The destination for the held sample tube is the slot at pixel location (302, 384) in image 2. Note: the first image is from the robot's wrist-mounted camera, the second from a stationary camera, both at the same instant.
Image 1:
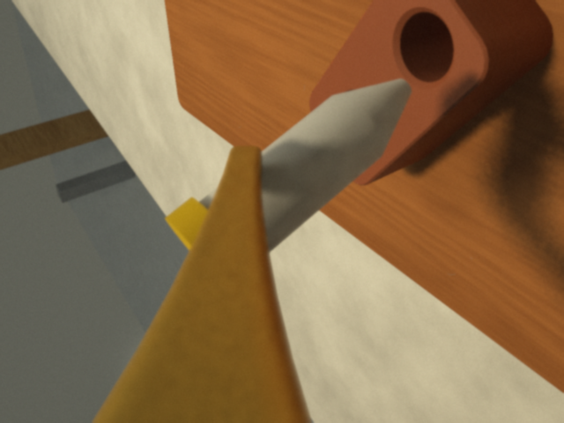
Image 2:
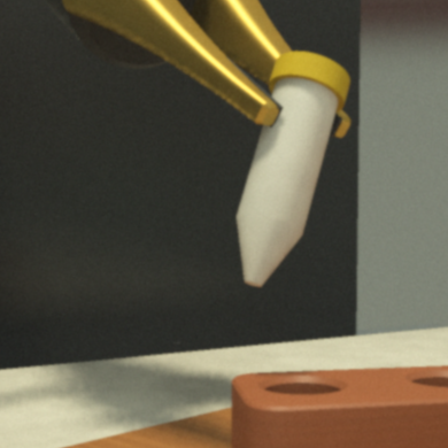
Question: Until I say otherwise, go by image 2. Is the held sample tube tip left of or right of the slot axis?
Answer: Left
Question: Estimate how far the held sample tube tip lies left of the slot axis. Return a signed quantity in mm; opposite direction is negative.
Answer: +17.0
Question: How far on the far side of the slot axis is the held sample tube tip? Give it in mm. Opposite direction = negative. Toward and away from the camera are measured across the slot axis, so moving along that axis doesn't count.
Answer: +13.9
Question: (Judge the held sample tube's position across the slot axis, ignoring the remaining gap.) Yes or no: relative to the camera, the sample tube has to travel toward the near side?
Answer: Yes
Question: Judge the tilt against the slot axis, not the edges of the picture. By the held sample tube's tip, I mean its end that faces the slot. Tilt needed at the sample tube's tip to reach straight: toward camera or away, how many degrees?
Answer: Away, 16°
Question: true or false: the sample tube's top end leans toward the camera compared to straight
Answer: false
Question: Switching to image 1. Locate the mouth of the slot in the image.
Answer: (421, 49)
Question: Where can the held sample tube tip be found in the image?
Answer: (404, 86)
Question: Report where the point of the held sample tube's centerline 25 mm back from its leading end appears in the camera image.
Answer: (347, 134)
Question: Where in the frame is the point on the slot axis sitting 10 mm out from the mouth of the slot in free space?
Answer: (402, 55)
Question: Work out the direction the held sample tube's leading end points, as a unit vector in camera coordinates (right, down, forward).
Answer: [0.75, -0.63, 0.22]
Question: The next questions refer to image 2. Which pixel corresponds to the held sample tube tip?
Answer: (253, 283)
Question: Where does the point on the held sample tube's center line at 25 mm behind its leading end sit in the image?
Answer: (271, 216)
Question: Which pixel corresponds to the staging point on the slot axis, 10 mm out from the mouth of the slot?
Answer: (302, 354)
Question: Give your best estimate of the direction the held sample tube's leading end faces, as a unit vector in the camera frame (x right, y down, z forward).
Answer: [-0.25, 0.94, -0.23]
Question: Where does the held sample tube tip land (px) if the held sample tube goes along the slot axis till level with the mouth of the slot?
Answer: (252, 376)
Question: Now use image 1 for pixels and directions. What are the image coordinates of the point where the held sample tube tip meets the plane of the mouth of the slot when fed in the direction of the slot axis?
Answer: (471, 62)
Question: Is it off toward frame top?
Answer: No
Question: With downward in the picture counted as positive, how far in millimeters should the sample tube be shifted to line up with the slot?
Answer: -10.0 mm
